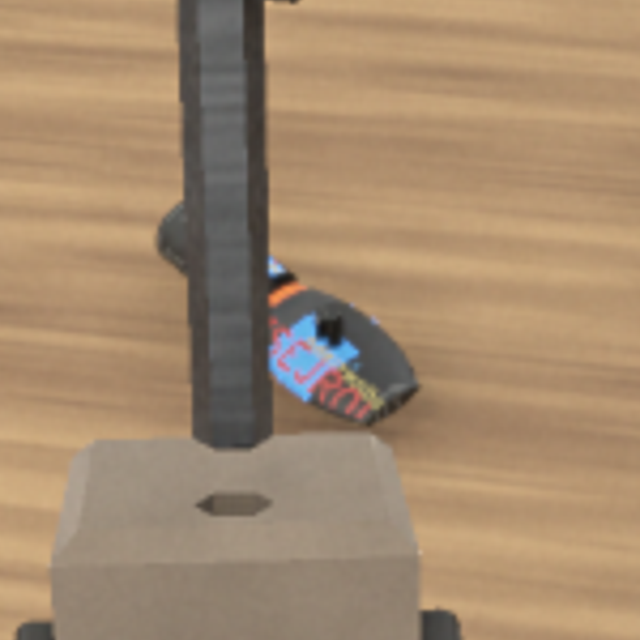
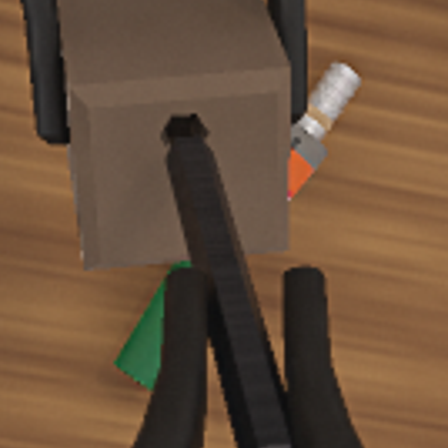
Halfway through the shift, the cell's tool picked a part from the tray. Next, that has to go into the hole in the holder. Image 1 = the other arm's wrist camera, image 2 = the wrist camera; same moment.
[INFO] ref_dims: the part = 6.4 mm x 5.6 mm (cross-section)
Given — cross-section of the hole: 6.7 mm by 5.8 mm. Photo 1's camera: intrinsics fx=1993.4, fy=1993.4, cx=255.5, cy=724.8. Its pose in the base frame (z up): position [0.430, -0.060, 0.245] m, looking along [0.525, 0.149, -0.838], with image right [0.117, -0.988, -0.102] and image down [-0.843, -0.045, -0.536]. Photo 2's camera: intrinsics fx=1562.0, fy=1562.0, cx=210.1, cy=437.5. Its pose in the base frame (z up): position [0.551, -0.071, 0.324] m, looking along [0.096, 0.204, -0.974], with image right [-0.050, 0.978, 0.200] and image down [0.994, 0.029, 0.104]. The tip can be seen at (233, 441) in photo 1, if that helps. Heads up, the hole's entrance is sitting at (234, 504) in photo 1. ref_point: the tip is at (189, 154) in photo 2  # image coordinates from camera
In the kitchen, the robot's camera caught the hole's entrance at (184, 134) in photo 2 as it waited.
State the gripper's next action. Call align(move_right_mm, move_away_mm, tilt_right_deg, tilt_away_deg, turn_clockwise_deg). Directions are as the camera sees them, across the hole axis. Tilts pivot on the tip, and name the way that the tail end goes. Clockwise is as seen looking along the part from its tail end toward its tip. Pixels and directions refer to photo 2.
align(0.1, 0.0, 0, 0, 0)
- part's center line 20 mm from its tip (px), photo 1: (225, 187)
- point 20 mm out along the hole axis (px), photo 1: (226, 257)
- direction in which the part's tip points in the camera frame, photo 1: [0.02, 0.90, 0.43]
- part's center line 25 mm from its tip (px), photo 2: (217, 257)
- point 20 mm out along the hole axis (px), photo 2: (205, 211)
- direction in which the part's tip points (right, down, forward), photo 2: [-0.14, -0.62, 0.77]
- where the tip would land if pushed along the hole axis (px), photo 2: (183, 135)
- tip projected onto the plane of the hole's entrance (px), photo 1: (235, 503)
